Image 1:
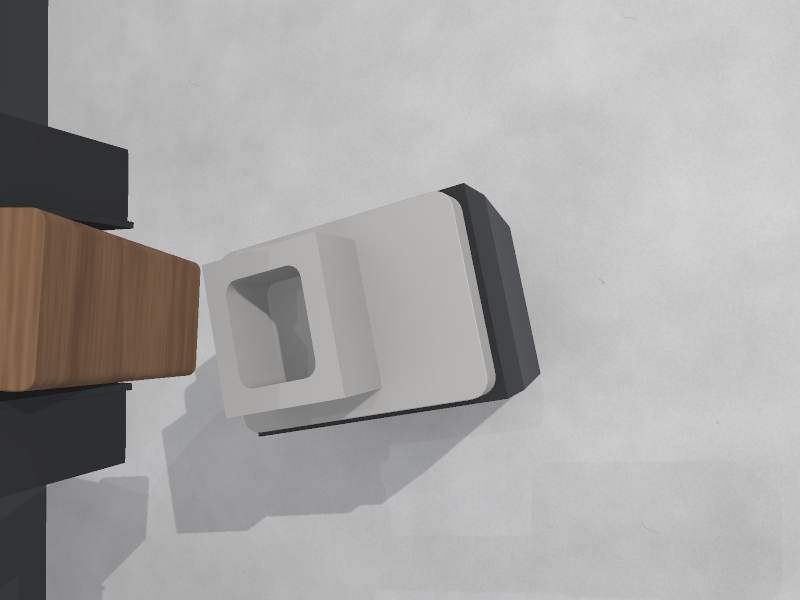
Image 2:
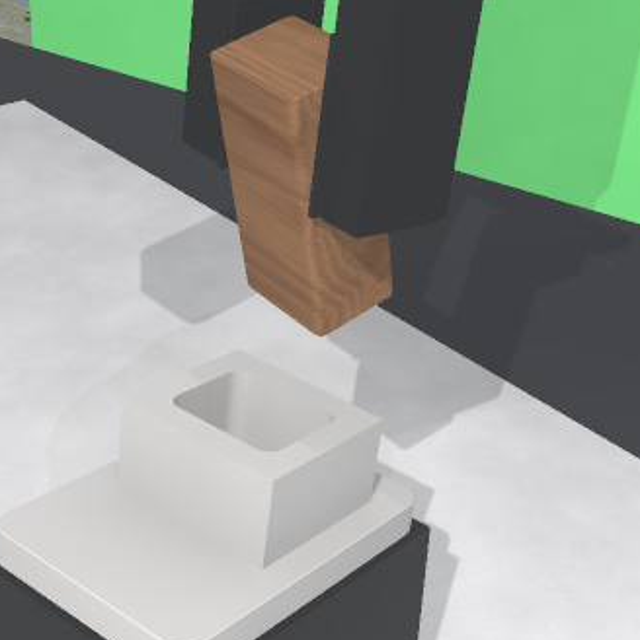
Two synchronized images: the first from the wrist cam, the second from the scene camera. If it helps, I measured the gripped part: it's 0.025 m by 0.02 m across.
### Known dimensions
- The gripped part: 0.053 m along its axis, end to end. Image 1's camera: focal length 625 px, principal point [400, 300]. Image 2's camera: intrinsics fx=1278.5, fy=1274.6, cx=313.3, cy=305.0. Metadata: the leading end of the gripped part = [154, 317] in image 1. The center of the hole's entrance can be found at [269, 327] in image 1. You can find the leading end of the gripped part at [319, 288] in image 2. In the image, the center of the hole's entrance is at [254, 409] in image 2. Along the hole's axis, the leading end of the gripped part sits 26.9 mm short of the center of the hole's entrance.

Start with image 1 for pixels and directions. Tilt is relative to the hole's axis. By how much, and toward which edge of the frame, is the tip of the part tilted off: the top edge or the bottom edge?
3° toward the bottom edge
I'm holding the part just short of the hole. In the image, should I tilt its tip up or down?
Up
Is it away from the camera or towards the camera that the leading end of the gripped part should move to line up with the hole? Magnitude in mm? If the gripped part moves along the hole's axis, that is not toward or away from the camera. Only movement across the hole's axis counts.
11.2 mm towards
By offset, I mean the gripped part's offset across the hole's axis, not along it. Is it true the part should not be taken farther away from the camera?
Yes
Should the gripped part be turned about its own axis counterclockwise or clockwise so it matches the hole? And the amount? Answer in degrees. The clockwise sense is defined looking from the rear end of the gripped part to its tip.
12° counterclockwise
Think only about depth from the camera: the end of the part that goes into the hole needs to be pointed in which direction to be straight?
Toward the camera
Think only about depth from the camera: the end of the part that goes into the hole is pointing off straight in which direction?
Away from the camera
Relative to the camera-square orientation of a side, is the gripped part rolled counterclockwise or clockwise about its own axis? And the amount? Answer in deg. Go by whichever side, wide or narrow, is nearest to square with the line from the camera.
5° counterclockwise
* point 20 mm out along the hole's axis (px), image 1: [216, 330]
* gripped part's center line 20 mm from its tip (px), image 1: [104, 312]
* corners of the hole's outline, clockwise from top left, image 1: [223, 283], [298, 262], [318, 376], [241, 390]
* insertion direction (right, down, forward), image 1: [0.40, 0.01, 0.92]
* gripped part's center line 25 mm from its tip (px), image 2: [307, 187]
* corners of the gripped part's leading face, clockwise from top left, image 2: [243, 283], [318, 241], [397, 292], [320, 339]
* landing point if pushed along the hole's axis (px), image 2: [304, 402]
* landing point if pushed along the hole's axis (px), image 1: [233, 316]
